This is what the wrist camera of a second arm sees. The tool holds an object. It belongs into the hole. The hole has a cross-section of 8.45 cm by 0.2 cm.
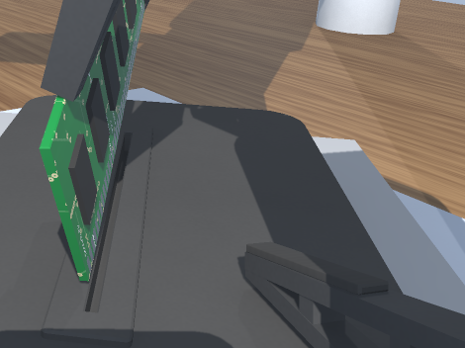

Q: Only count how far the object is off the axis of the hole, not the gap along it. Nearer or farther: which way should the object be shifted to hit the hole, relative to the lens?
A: Nearer

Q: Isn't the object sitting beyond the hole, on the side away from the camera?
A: Yes

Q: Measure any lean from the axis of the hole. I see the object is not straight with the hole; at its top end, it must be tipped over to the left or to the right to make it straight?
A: It must be tipped to the right.

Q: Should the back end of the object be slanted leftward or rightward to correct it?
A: It should be slanted rightward.

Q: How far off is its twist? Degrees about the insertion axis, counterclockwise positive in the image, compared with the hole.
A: -4

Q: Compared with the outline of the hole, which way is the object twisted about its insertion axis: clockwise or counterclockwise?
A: It's twisted clockwise.

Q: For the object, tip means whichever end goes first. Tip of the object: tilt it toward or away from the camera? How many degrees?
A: Toward, 24°
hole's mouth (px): [114, 195]
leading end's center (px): [119, 114]
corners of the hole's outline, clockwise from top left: [124, 133], [131, 133], [98, 305], [86, 304]
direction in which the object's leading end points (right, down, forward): [0.16, 0.75, 0.65]
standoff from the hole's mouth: 19 mm
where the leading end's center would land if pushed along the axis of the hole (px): [115, 192]
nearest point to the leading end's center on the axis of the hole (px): [119, 117]
